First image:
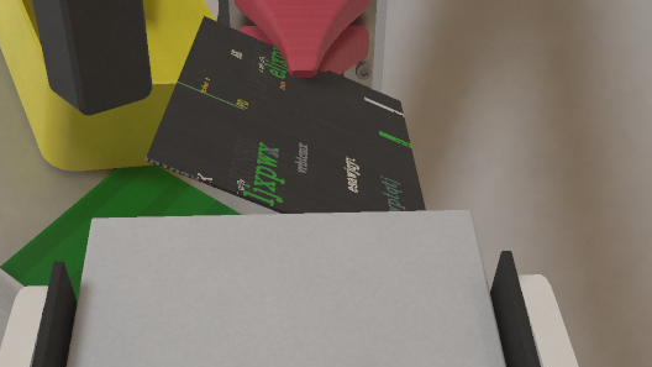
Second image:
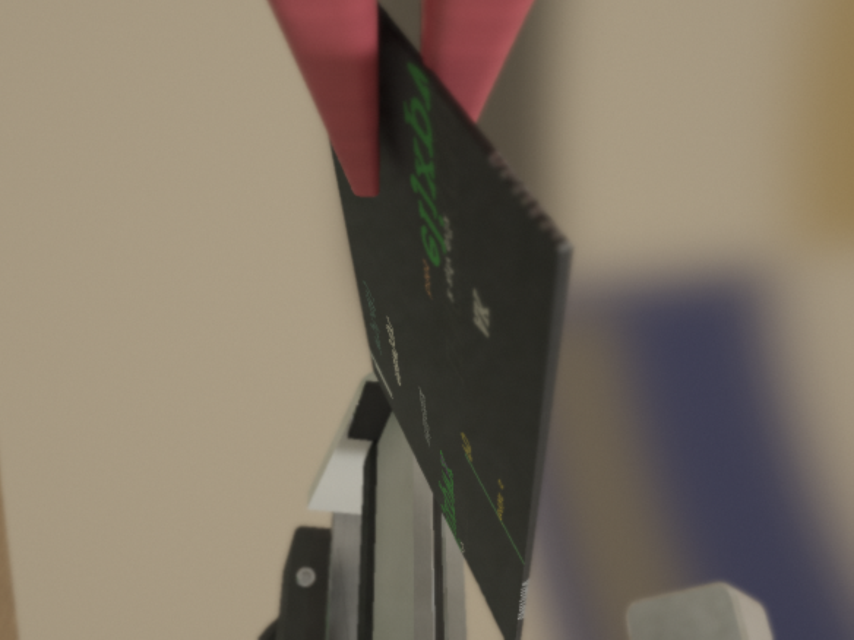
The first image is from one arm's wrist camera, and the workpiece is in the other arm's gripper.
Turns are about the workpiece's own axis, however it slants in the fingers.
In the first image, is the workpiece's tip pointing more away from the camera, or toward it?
Toward
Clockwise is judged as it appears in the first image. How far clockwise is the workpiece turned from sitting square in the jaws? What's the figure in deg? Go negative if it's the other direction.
23
